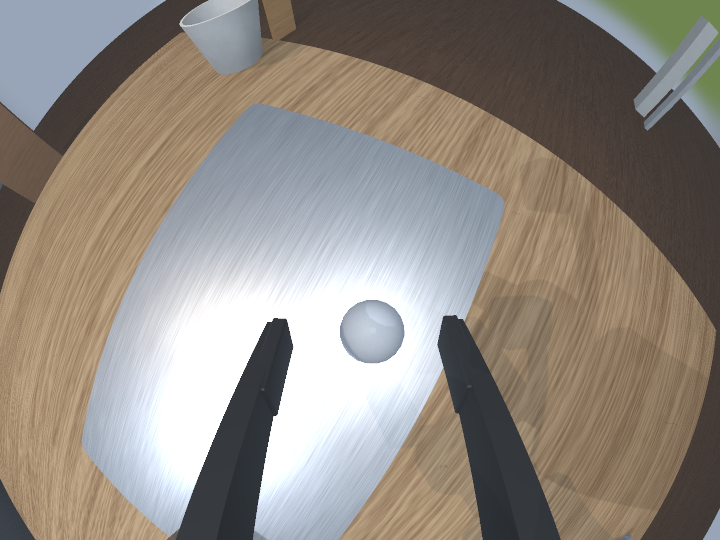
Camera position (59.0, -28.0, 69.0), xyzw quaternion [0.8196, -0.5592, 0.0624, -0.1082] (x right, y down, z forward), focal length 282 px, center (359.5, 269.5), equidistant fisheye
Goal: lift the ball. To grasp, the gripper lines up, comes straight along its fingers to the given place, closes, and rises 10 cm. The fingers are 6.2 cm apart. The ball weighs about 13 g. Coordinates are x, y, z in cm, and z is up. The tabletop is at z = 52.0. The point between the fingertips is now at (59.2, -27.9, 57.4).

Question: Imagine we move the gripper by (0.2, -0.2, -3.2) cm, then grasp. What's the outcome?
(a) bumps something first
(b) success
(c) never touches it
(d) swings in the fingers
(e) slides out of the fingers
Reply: b
